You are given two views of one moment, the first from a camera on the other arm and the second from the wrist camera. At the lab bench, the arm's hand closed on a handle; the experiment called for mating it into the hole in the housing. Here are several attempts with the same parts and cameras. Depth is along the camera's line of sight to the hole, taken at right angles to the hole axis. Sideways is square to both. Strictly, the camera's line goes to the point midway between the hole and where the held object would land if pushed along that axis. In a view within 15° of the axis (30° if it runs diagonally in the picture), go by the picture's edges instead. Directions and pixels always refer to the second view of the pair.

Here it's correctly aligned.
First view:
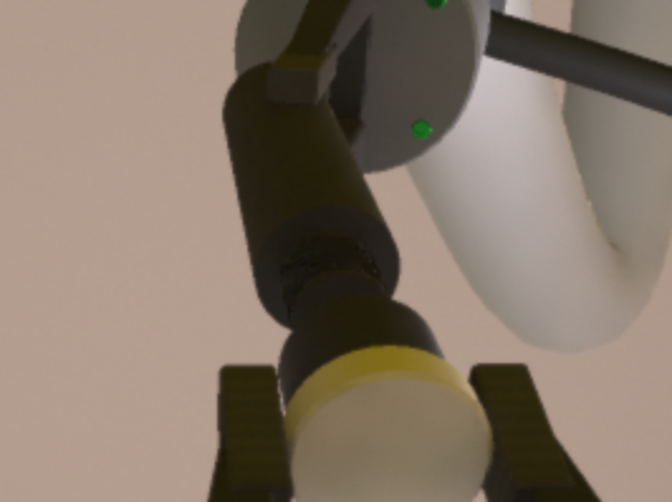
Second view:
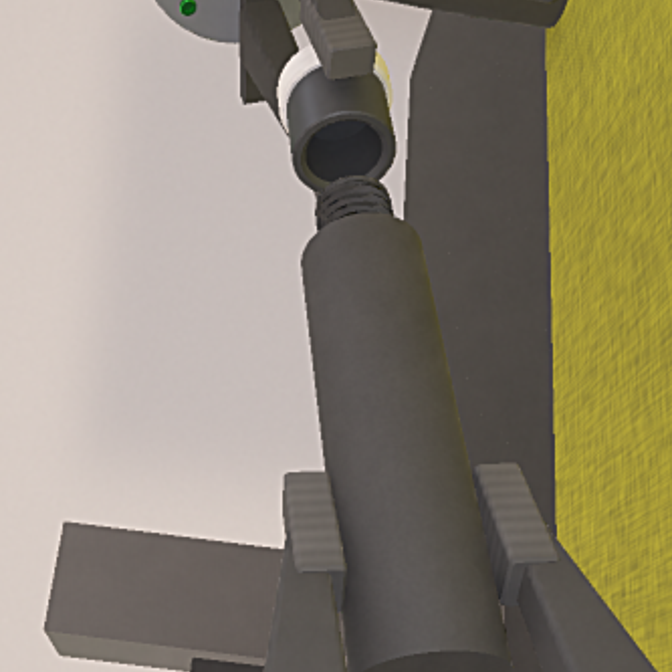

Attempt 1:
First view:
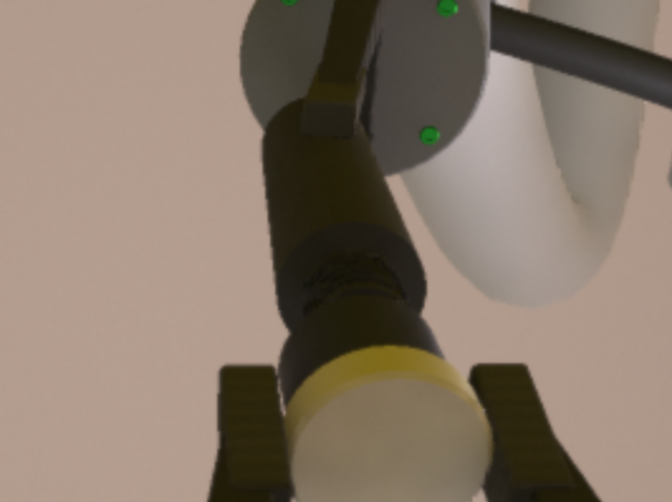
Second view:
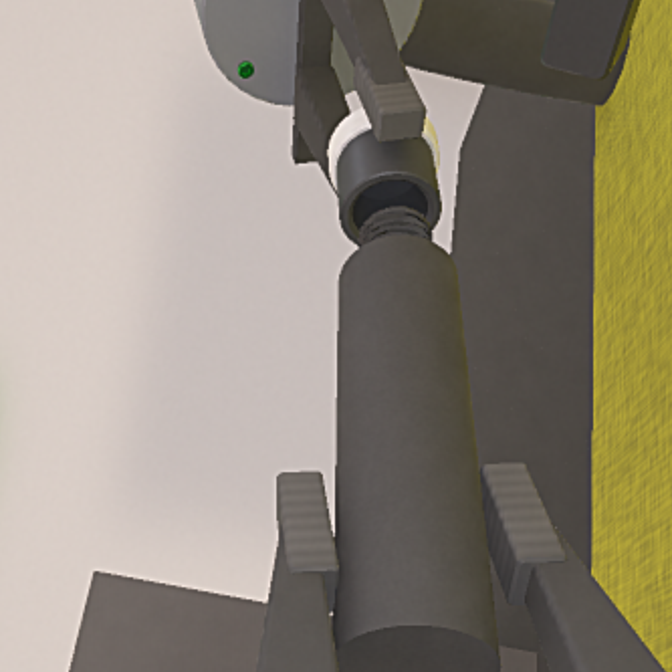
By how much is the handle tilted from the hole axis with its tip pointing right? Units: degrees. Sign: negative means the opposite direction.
+3
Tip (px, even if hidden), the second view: (395, 235)
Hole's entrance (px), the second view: (390, 214)
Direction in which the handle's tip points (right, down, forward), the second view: [0.09, -0.75, 0.65]

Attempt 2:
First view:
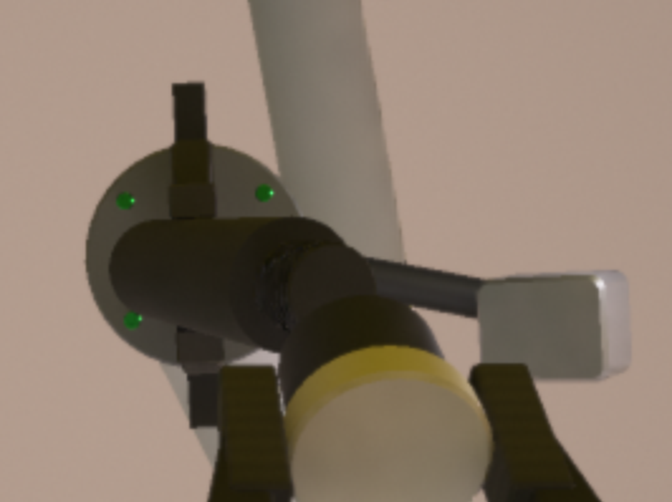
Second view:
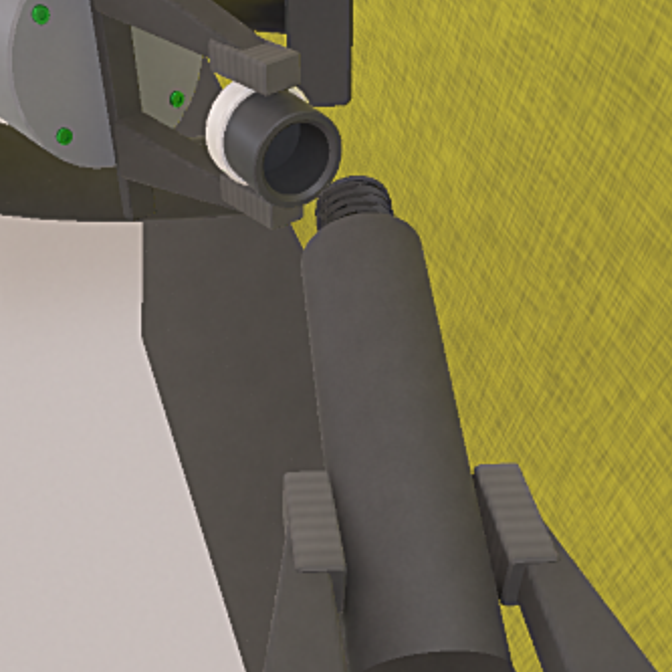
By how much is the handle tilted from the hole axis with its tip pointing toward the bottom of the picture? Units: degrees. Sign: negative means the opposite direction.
-27
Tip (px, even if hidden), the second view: (352, 203)
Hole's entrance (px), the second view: (299, 161)
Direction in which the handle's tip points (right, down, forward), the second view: [-0.04, -0.83, 0.55]

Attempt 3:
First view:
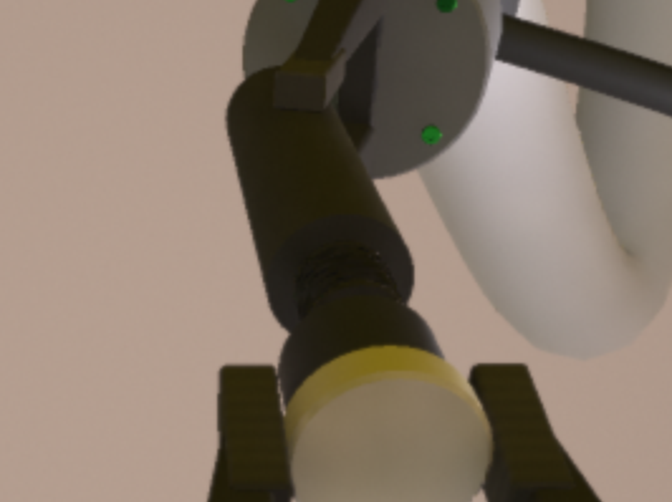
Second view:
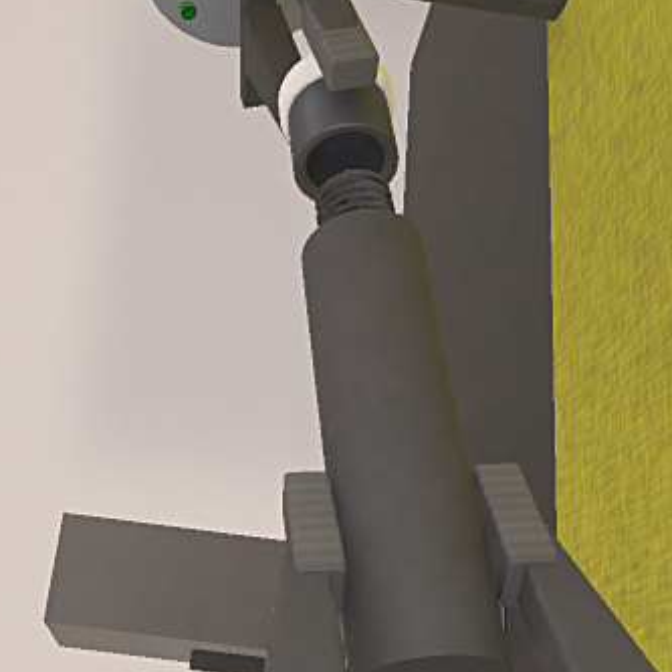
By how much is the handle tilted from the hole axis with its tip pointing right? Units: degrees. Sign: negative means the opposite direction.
0
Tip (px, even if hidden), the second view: (352, 197)
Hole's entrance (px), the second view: (346, 167)
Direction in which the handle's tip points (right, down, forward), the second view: [-0.04, -0.84, 0.53]

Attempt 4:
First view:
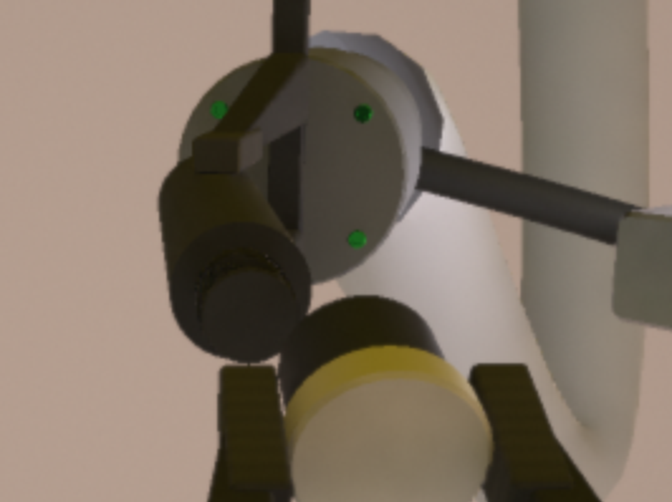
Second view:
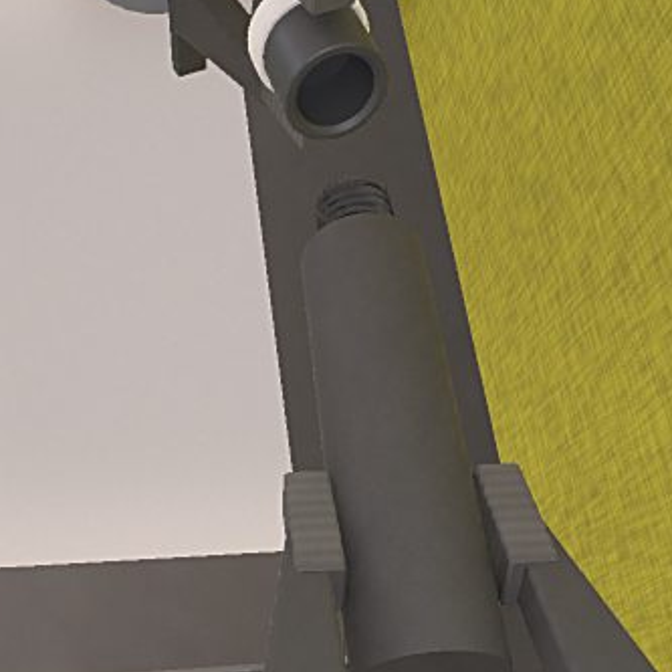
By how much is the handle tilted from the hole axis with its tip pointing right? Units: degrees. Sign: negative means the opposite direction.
+11
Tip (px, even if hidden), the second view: (352, 203)
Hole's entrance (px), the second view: (337, 95)
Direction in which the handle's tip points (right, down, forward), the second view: [-0.04, -0.83, 0.55]

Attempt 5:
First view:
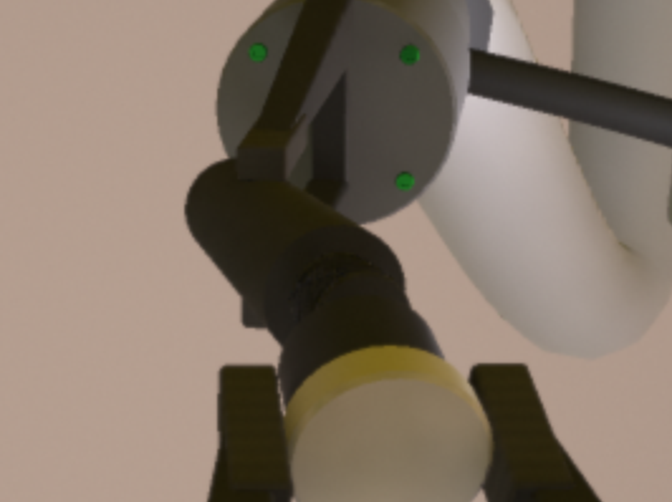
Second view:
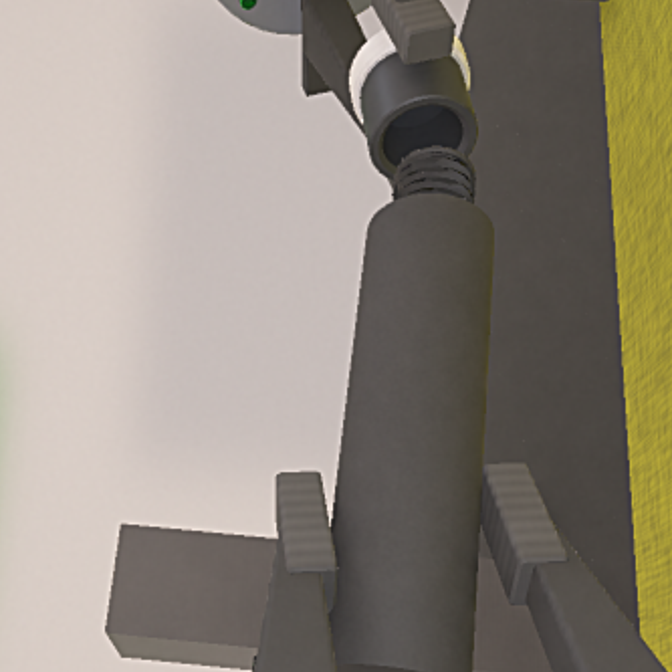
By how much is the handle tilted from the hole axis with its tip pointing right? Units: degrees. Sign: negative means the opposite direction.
+14
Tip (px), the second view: (435, 173)
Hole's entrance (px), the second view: (423, 142)
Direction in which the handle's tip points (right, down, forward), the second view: [0.17, -0.89, 0.43]
